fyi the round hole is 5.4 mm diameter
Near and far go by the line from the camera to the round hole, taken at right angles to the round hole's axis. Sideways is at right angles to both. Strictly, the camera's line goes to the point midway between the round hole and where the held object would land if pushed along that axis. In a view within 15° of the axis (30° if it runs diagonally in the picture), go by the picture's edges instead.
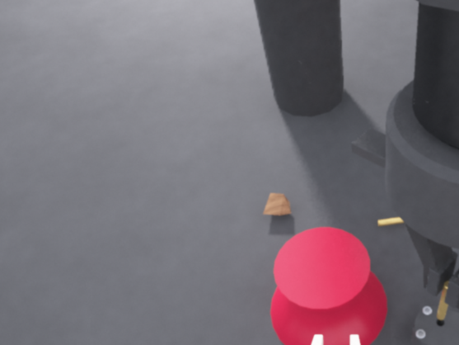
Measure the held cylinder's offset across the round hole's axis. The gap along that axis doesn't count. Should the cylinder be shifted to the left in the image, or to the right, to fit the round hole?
It should be shifted to the right.
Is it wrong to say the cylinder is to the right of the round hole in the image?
Yes
